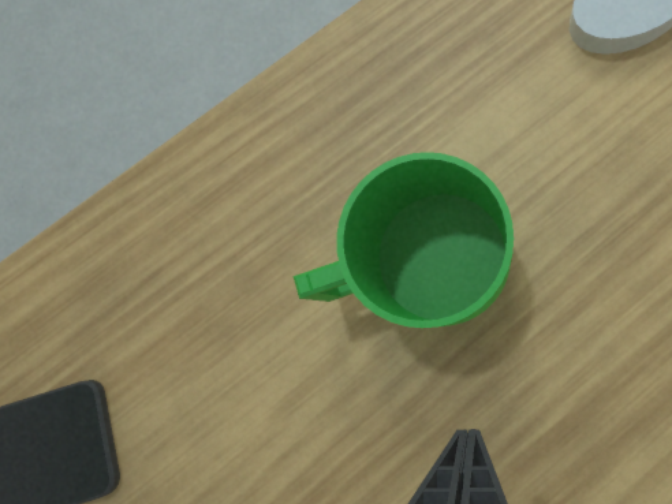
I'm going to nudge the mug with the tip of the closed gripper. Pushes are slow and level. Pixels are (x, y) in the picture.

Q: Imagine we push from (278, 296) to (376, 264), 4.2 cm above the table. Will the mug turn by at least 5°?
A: No.
